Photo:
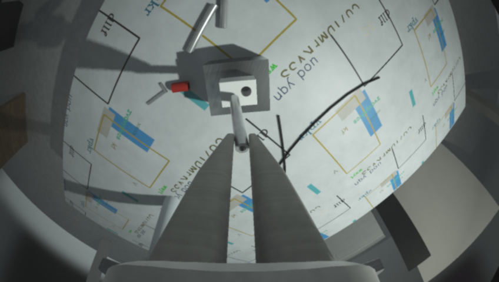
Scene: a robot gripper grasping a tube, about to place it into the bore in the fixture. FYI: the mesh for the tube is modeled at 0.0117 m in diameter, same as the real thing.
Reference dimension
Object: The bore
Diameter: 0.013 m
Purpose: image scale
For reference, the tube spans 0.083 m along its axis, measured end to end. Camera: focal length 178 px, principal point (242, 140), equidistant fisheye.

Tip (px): (234, 98)
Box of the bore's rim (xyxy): [240, 86, 251, 96]
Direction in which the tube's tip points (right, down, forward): [-0.11, -0.68, 0.73]
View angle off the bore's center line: 16°
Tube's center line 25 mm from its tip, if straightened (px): (234, 106)
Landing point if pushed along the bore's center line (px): (234, 98)
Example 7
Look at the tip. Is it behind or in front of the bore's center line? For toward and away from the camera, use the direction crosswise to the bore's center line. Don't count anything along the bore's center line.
Behind
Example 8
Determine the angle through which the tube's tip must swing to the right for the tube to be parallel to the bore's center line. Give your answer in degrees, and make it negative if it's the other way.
3
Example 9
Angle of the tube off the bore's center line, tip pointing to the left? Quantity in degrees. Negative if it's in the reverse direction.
3
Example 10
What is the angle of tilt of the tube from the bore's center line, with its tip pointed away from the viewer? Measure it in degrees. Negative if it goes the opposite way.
-11
